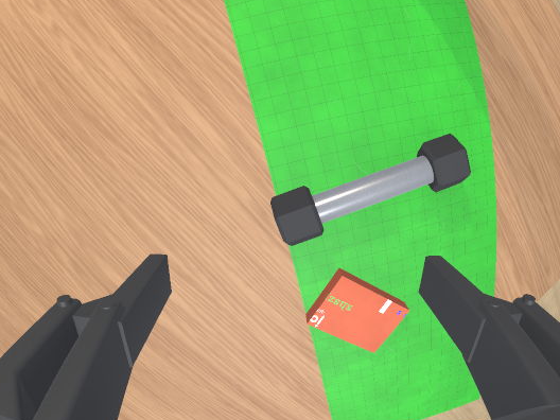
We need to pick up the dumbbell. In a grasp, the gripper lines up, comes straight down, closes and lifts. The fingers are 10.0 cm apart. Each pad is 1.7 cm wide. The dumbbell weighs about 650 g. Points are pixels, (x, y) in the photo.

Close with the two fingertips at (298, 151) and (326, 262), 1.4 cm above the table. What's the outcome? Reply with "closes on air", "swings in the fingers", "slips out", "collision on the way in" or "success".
swings in the fingers
